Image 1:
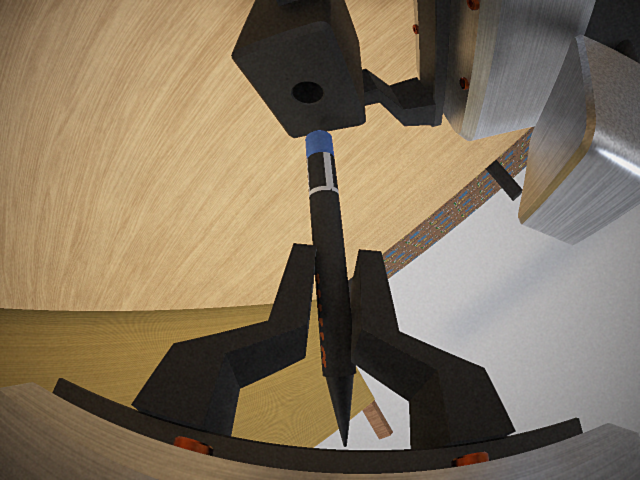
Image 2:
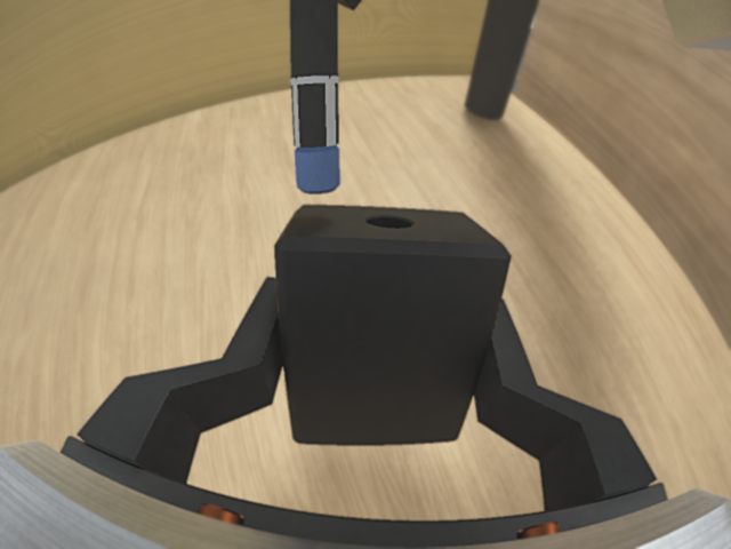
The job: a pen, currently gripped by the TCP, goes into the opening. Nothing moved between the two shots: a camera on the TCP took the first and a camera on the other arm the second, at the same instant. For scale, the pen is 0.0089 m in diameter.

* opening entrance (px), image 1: (307, 93)
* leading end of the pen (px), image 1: (318, 136)
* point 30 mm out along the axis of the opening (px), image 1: (301, 175)
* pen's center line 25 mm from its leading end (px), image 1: (324, 204)
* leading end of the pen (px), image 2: (318, 189)
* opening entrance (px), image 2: (389, 221)
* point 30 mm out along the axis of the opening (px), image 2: (400, 72)
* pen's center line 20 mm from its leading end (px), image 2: (314, 90)
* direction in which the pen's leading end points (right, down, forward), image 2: [0.00, 0.87, 0.50]
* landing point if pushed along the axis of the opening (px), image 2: (318, 216)
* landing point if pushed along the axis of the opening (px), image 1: (319, 124)

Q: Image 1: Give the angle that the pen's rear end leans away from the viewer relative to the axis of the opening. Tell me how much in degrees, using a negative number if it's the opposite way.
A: 0.9

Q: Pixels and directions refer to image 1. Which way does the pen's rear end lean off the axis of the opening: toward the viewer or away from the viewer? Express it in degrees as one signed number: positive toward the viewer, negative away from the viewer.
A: -0.9

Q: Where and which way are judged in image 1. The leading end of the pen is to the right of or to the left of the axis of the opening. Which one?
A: right

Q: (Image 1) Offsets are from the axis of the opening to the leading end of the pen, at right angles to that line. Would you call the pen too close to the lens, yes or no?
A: No

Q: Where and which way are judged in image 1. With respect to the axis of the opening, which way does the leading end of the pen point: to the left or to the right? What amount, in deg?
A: 6.5° left
